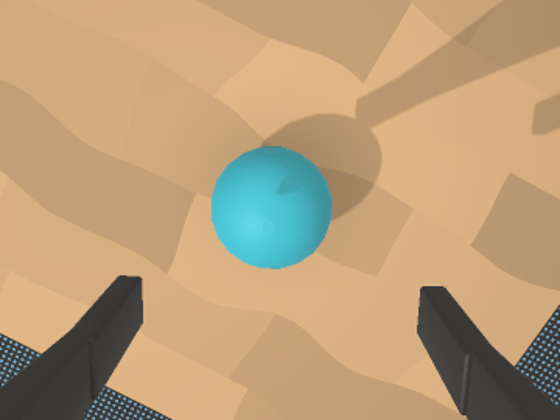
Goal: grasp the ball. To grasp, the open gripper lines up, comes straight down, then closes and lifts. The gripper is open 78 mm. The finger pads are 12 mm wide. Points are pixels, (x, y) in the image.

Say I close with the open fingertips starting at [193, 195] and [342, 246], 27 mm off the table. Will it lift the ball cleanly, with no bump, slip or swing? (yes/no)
yes
